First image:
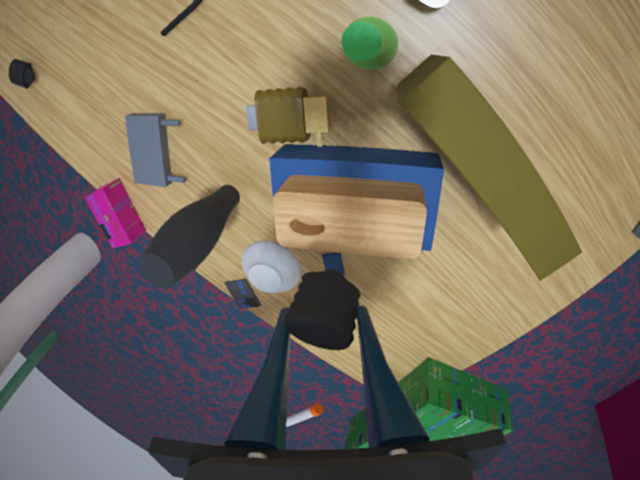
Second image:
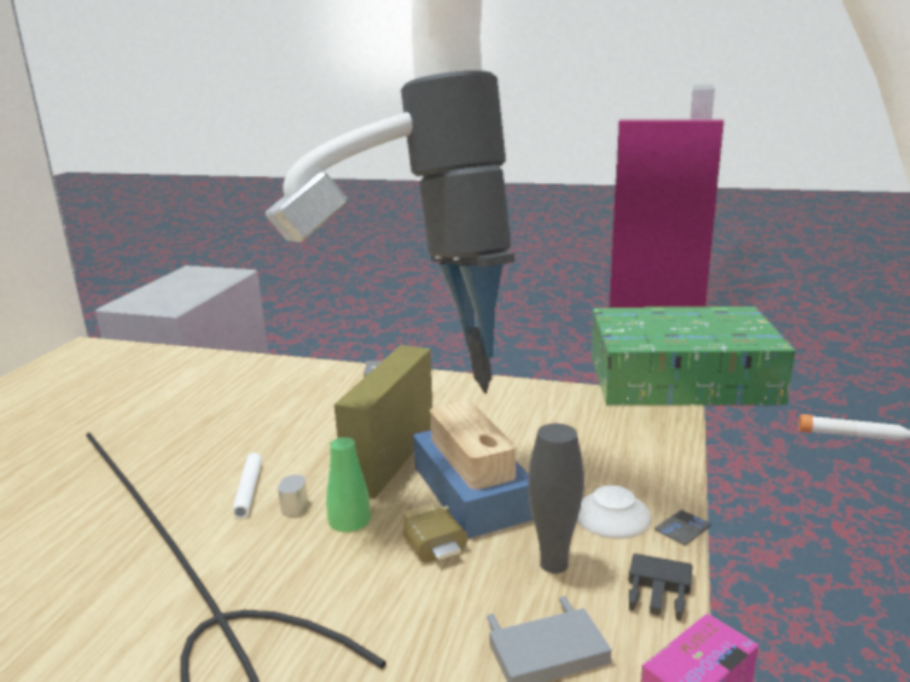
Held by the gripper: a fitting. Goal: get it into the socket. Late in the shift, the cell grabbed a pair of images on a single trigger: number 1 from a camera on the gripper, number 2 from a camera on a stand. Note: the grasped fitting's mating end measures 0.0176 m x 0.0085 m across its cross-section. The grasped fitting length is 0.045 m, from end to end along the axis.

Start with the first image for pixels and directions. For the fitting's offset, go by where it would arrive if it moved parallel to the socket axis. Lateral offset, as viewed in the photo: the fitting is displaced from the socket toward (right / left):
Right

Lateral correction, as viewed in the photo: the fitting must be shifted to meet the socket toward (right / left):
Left

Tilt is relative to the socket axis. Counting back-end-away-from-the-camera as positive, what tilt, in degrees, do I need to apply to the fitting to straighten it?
7 degrees

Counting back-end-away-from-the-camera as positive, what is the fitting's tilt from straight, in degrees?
-7 degrees

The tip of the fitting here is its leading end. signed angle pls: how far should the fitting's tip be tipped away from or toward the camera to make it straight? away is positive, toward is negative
-7°

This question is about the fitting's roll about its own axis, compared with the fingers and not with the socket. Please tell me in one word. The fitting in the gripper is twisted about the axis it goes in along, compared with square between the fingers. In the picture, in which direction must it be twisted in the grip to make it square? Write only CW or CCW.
CCW

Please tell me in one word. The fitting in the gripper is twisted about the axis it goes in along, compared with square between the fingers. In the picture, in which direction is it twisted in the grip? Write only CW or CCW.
CW

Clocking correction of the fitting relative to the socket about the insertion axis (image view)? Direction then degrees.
CCW 17 deg

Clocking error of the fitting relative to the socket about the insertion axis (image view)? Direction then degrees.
CW 17 deg

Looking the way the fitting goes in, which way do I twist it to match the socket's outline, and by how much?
Counterclockwise, 17°
